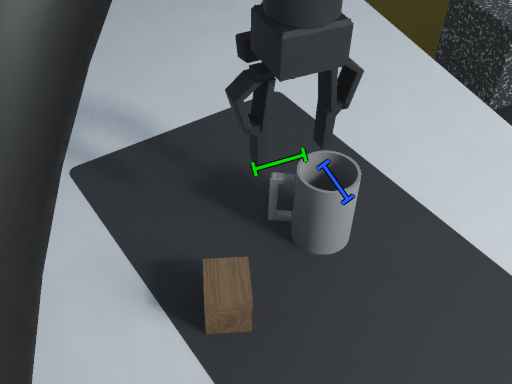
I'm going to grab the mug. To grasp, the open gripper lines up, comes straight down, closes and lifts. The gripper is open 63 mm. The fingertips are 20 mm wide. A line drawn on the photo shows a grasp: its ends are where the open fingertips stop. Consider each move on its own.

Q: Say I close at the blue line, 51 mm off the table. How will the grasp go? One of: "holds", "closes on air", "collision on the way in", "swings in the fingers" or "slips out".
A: collision on the way in

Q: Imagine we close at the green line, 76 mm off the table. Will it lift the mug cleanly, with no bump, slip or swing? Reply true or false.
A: false
